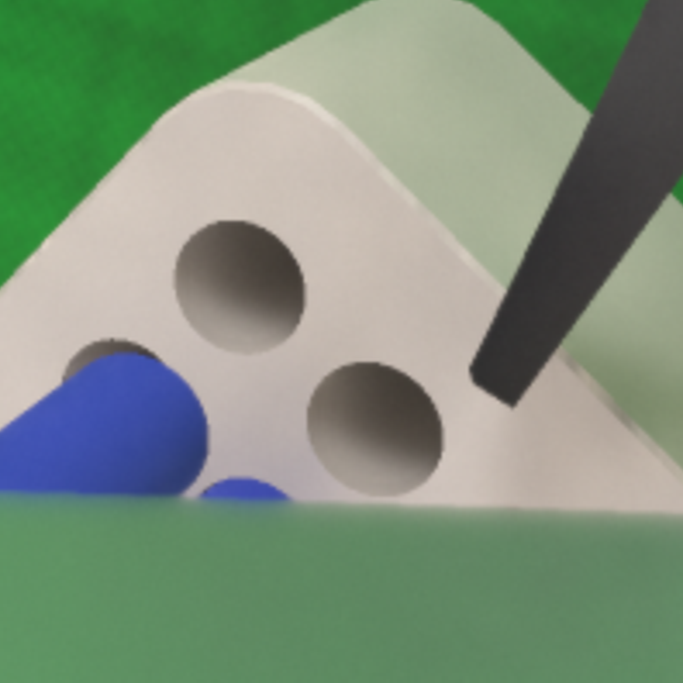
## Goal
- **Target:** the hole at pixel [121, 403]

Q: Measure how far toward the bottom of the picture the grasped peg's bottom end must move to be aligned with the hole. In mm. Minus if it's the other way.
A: +12.7
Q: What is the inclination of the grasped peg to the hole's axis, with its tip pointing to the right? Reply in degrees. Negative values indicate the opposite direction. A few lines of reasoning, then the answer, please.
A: Tip at (133, 429)
10 mm back along its center line: (77, 475)
If it were straight, that would be at (69, 475)
The difference has a component of 8.3 px to the right
At about 14.42 px/mm, that's 8.3 / 14.42 = 0.6 mm
Its back end leans asin(0.6 / 10) = 3° that way, so its tip points to the left
=> -3
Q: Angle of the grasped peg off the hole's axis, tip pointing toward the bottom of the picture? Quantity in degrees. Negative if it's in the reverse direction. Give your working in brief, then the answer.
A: Tip at (133, 429)
10 mm back along its center line: (77, 475)
If it were straight, that would be at (69, 475)
The difference has a component of 2.0 px toward the top of the picture
At about 14.38 px/mm, that's 2.0 / 14.38 = 0.1 mm
Its back end leans asin(0.1 / 10) = 1° that way, so its tip points toward the bottom of the picture
=> +1
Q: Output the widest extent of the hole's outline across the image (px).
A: 136 px
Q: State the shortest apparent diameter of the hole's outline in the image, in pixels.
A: 115 px
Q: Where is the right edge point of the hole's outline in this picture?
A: (184, 417)
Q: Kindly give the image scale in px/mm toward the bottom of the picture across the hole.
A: 11.6
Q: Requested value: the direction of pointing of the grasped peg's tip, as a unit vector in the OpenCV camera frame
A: [0.50, -0.23, 0.83]
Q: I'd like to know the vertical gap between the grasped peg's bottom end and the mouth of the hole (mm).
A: 35.1 mm
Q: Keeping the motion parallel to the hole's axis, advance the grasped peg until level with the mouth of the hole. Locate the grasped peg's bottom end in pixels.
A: (324, 291)
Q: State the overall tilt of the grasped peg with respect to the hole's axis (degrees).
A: 3°
